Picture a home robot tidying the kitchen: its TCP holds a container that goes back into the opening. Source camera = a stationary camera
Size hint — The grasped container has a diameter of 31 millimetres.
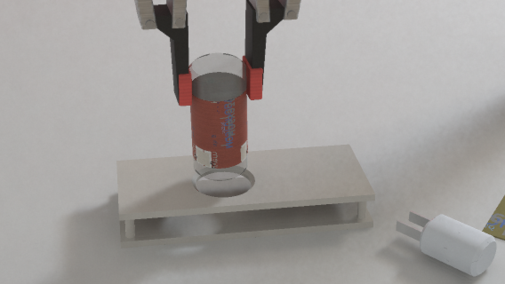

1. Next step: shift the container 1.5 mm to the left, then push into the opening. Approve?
Not yet. That move goes the wrong way. Tilt the container's tail end 5° further from the camera, pivoting on its bottom. Shift the container 1.5 mm to the right. Then push it straight in.

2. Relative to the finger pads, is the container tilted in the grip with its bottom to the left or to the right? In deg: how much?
Right, 3°

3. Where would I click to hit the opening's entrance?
[223, 180]

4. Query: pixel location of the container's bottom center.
[220, 166]

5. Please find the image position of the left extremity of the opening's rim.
[195, 180]

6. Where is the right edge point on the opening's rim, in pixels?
[251, 180]

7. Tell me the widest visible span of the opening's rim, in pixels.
56 px

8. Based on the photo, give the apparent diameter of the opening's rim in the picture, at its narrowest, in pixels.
29 px

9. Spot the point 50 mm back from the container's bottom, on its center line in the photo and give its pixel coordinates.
[218, 91]

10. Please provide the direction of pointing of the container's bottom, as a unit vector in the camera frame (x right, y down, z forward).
[0.02, 0.88, 0.48]

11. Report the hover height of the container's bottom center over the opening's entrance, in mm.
9.1 mm

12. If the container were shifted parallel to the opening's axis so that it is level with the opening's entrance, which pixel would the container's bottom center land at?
[220, 180]

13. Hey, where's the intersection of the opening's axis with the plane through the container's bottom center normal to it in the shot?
[223, 166]

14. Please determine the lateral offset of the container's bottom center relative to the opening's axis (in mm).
1.5 mm
